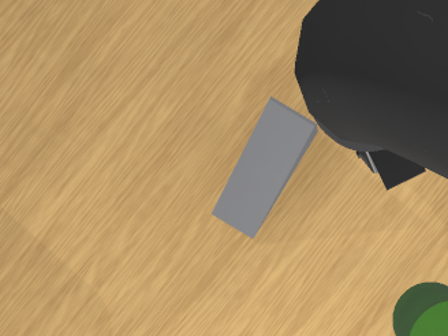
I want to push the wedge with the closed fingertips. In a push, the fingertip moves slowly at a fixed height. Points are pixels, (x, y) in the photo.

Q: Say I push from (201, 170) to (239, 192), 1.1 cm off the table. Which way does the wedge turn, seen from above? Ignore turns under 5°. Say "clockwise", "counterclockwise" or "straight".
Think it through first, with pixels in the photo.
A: In the photo, it goes mostly right.
The center of mass is at (272, 154).
The push's line passes below the center of mass.
Pushing right, below the center of mass, turns it counterclockwise.
Answer: counterclockwise
